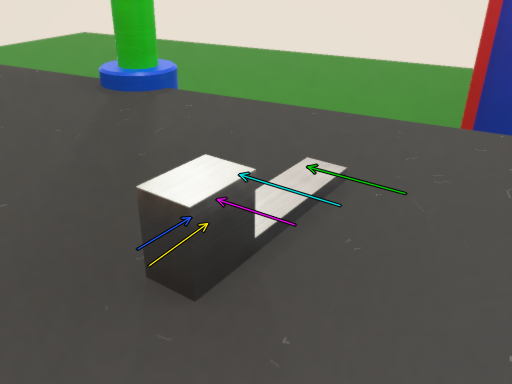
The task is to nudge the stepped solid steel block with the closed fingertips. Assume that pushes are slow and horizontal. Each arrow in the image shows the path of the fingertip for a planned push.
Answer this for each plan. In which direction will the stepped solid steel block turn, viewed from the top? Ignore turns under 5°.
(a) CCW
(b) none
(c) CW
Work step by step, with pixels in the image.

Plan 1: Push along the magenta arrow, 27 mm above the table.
Center of mass: [233, 213]
Path: [294, 224] to [217, 199]
Looking along the push, its line passes 7 mm left of the center of mass.
Pushing on the left turns it clockwise.
Answer: c
